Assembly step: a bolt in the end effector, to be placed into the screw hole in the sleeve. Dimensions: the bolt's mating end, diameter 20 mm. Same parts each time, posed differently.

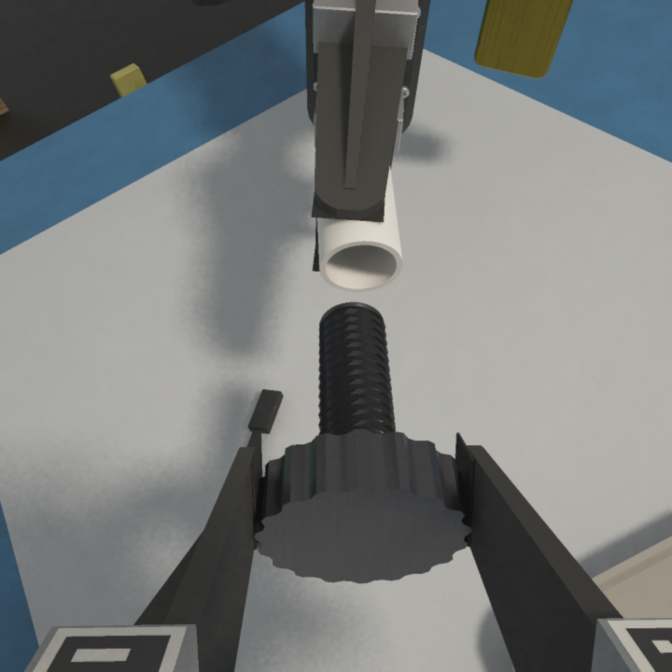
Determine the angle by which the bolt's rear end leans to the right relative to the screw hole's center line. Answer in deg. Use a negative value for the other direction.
-1
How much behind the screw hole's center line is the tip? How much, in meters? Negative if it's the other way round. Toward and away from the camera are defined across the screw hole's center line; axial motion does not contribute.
0.0066
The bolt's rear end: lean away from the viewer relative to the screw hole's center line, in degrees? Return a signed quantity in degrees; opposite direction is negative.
-12
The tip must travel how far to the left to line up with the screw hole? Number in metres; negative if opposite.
-0.0041
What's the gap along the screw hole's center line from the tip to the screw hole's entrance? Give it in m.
0.0154 m

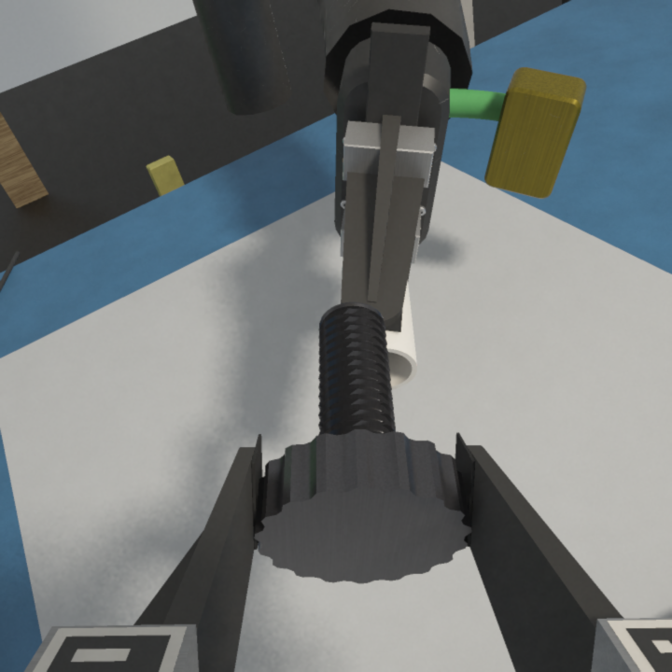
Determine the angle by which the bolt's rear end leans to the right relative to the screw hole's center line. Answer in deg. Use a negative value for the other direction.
1
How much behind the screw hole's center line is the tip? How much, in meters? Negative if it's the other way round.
-0.0297
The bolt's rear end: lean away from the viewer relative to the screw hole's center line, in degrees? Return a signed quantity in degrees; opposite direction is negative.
-4
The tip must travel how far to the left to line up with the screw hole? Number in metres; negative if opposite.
-0.0082
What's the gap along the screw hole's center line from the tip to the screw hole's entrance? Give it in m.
0.0036 m

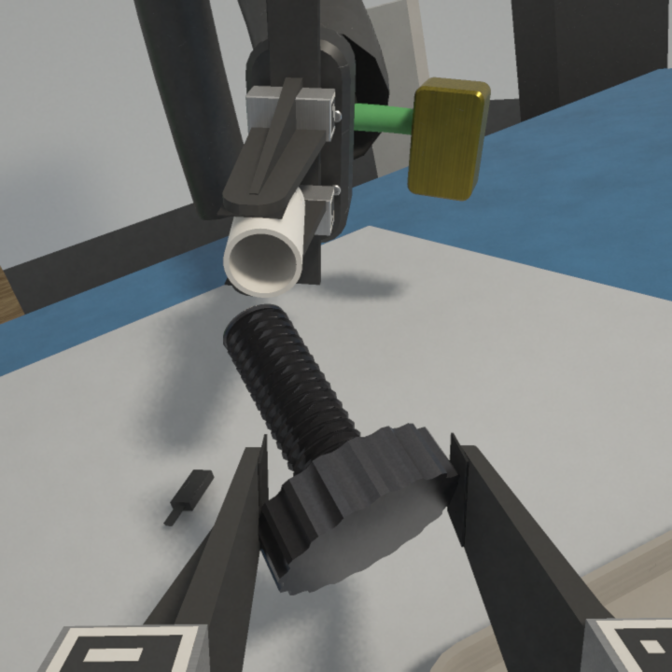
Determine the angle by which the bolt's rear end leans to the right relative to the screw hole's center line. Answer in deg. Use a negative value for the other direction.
30
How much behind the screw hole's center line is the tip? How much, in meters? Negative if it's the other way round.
0.0042
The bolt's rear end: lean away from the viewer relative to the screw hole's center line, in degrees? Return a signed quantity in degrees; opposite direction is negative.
12
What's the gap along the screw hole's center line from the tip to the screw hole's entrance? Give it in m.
0.0293 m

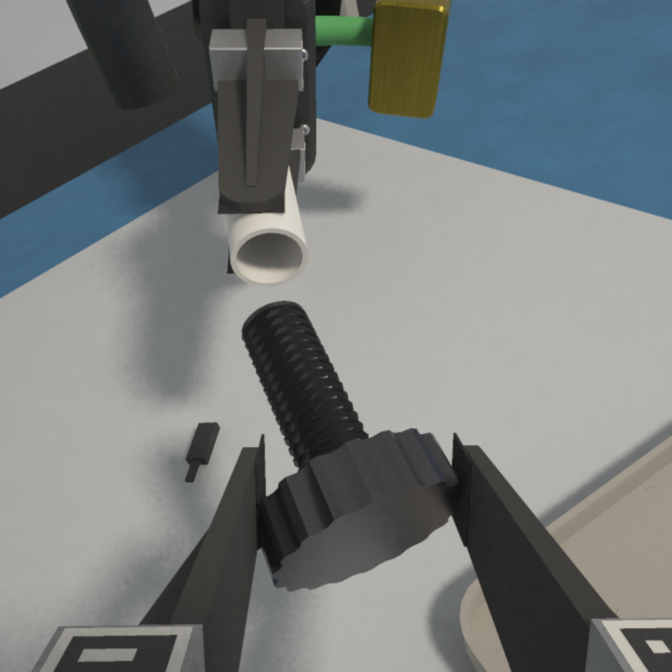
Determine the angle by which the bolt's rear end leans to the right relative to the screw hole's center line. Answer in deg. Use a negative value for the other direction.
13
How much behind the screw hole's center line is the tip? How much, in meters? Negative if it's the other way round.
-0.0031
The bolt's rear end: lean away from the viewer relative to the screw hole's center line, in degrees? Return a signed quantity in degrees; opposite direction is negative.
4
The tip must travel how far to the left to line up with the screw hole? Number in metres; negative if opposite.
-0.0019
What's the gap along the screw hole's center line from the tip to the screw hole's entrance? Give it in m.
0.0306 m

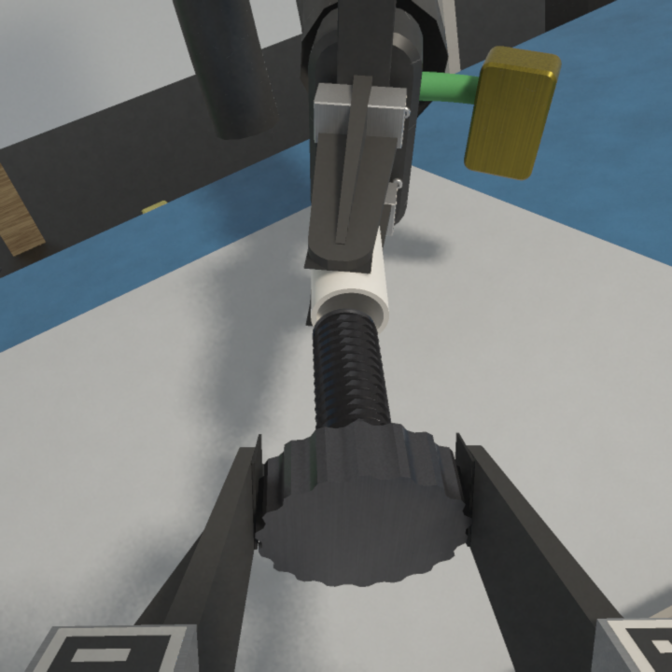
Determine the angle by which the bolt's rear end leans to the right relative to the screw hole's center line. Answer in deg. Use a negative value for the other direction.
2
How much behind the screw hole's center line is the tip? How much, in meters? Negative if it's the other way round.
-0.0049
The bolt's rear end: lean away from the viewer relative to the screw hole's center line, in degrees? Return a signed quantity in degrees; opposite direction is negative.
-3
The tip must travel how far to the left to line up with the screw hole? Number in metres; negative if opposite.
-0.0019
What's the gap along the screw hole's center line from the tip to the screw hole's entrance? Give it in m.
0.0108 m

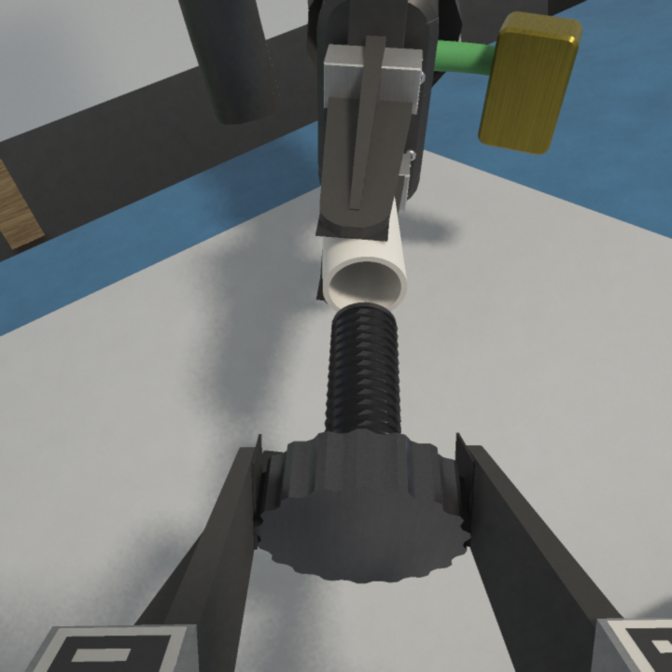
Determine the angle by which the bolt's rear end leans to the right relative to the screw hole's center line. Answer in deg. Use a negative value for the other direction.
-3
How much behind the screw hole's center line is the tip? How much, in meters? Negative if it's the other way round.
0.0076
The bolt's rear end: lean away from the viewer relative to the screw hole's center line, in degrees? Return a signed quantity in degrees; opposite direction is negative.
0
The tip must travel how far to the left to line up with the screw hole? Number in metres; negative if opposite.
-0.0010
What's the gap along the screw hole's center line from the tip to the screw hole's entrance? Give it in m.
0.0069 m

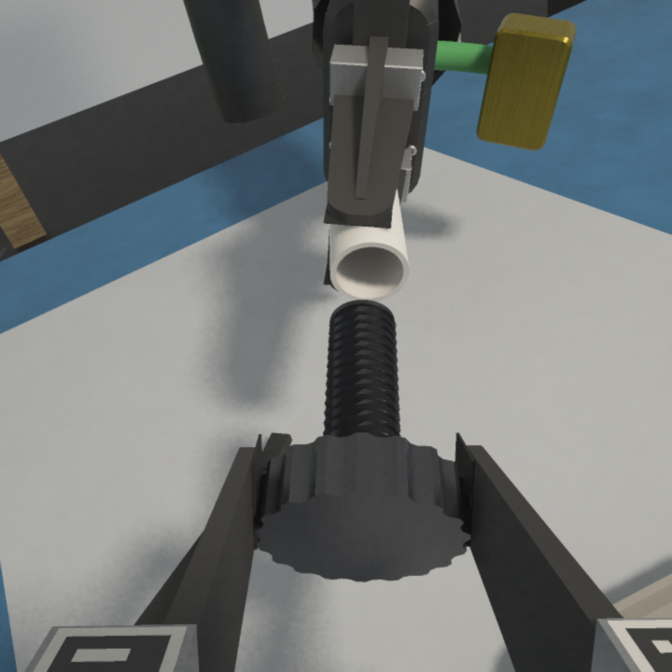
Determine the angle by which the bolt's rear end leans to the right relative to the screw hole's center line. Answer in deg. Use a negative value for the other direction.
-3
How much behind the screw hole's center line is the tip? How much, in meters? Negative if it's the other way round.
0.0007
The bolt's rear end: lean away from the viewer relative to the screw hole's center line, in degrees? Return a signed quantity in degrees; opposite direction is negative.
1
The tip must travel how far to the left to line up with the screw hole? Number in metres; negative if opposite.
-0.0033
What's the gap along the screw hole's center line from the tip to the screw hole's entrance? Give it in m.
0.0200 m

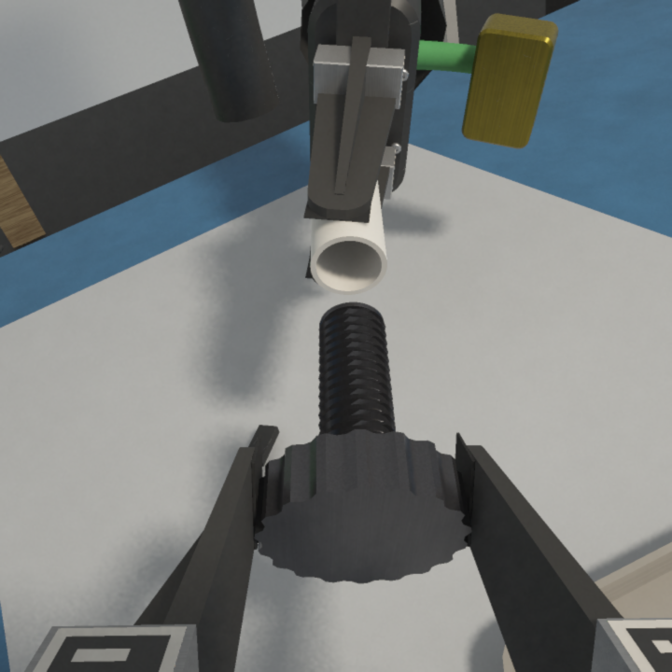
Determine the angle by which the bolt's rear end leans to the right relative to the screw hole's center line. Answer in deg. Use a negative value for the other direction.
0
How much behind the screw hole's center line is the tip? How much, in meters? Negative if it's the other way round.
0.0000
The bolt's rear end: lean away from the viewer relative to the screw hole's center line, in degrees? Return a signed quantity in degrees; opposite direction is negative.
0
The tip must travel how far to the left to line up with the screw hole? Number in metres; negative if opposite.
0.0000
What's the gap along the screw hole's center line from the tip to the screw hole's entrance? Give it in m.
0.0260 m
